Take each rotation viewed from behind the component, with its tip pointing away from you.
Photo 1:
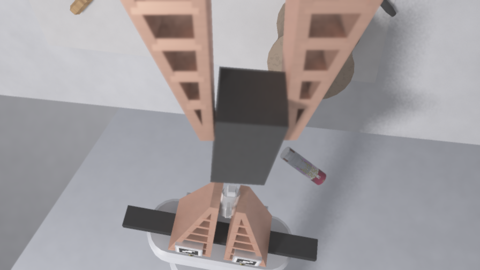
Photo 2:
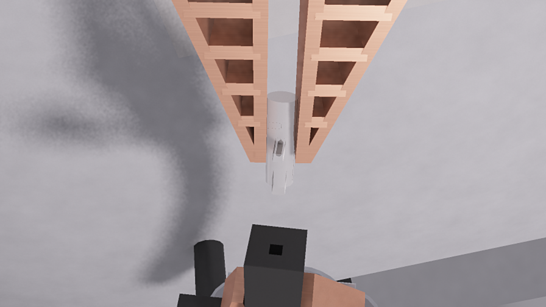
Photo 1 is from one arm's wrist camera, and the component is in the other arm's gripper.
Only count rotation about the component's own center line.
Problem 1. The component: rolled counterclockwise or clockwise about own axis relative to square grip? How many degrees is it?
Clockwise, 7°
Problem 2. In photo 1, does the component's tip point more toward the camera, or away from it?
Toward
